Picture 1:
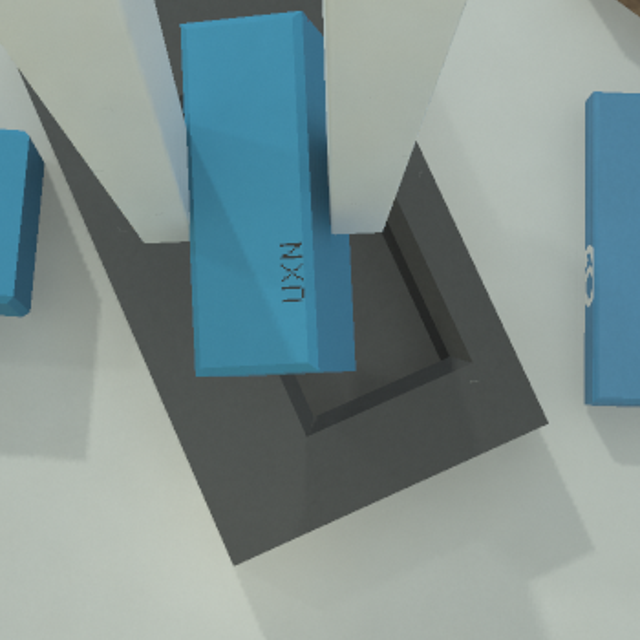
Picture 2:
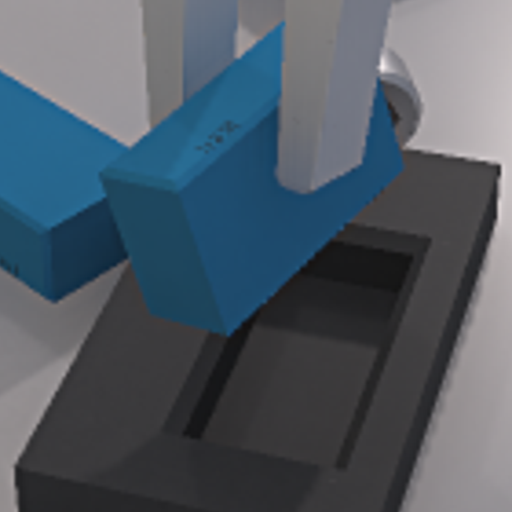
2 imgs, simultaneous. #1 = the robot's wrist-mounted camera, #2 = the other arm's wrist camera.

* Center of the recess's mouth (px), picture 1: [314, 232]
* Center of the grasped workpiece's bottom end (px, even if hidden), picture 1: [295, 218]
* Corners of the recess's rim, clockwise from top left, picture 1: [178, 112], [314, 56], [452, 354], [314, 416]
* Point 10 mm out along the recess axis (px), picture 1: [319, 213]
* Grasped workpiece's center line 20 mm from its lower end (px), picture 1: [248, 194]
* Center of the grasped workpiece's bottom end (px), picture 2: [282, 245]
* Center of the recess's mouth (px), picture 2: [304, 329]
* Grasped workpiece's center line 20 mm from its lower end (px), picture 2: [235, 100]
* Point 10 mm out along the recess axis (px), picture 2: [305, 263]
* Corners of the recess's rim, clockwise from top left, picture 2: [279, 219], [415, 243], [333, 456], [181, 424]
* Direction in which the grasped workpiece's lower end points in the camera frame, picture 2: [0.29, 0.84, 0.45]
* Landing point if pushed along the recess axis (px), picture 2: [281, 323]
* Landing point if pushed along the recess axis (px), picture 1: [291, 240]

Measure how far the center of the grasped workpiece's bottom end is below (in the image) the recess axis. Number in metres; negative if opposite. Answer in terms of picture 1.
0.0010

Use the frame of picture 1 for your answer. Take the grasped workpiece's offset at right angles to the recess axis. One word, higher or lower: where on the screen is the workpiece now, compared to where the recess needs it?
lower

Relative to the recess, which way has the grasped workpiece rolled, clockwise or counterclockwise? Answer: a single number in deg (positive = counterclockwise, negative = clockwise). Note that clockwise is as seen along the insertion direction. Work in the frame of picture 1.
-22

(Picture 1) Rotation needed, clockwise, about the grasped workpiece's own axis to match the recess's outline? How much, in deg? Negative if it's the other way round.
-22

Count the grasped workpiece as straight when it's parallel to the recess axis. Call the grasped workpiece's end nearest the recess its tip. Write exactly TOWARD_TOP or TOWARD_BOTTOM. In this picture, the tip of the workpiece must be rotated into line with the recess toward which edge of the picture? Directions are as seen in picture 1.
TOWARD_BOTTOM

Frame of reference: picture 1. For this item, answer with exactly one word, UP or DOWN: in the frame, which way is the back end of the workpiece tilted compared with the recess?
DOWN

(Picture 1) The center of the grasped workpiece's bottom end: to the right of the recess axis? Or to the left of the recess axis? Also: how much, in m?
Left, 0.0027 m

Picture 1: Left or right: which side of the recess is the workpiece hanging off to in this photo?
left

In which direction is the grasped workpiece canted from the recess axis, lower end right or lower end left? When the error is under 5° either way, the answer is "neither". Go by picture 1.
Right

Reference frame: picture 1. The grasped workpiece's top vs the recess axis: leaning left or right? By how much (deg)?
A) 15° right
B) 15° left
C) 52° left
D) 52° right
B

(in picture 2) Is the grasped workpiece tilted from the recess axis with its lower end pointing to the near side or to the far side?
Near side

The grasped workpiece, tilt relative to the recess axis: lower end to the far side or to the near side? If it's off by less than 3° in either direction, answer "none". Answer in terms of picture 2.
Near side
